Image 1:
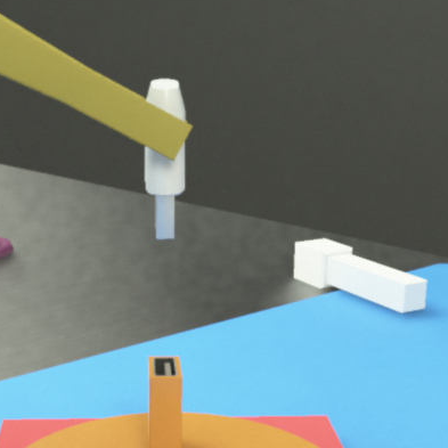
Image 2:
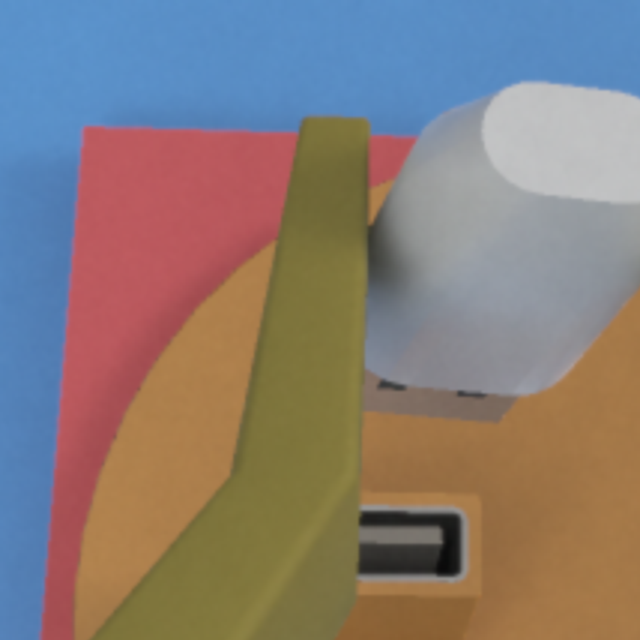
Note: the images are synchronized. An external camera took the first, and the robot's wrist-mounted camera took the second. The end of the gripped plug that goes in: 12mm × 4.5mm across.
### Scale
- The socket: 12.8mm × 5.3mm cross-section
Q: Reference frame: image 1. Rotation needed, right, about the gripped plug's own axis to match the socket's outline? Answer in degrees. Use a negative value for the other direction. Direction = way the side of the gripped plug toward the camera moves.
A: 1
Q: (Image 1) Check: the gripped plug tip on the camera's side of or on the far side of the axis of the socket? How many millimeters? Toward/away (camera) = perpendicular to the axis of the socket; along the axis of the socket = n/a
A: 0.2 mm to the far side
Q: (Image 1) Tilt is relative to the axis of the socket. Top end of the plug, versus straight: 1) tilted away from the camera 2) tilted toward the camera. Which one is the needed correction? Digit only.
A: 1
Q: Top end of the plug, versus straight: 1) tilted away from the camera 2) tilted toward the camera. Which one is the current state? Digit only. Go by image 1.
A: 2
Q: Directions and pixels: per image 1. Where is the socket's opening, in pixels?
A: (164, 366)
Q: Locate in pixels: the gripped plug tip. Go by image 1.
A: (164, 230)
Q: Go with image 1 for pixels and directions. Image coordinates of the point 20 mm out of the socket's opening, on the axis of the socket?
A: (165, 294)
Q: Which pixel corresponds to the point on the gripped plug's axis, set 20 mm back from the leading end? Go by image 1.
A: (164, 156)
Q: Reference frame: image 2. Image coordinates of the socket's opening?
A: (384, 543)
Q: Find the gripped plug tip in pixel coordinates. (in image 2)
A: (413, 384)
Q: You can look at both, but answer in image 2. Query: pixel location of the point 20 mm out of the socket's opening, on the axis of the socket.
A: (399, 464)
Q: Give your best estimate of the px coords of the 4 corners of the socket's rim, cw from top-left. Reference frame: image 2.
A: (306, 509), (461, 512), (462, 576), (305, 574)
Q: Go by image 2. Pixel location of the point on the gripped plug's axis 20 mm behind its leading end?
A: (490, 272)
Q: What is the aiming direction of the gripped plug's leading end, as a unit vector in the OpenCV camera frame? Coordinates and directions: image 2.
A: [-0.24, 0.48, 0.85]
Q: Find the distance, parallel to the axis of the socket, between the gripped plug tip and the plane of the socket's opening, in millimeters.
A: 37.2 mm
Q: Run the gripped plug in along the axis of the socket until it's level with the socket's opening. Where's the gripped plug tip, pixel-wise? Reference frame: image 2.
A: (382, 545)
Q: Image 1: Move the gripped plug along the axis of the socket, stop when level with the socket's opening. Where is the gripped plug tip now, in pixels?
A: (164, 366)
